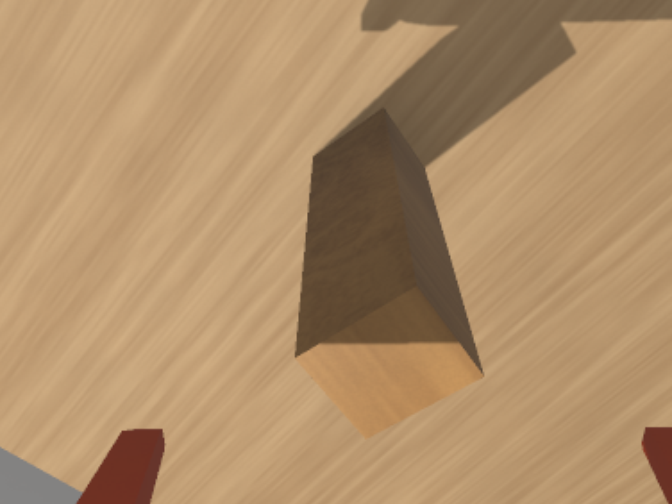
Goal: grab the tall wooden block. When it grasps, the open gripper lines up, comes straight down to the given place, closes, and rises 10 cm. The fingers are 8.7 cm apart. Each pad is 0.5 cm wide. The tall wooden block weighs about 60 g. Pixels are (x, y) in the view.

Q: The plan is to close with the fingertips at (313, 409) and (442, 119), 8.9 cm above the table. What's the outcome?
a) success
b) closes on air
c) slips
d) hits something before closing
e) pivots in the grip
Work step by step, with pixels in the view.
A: Way in: clear.
The fingers overlap it by 3.8 cm from their tips.
Width at the pads: 3.9 cm
Once gripped, the pads press on it about 10° from head-on.
Weight: about 60 g
Center of mass: (376, 238), 0.4 cm horizontally from the middle of where it's gripped
The pads can hold that.
Answer: a
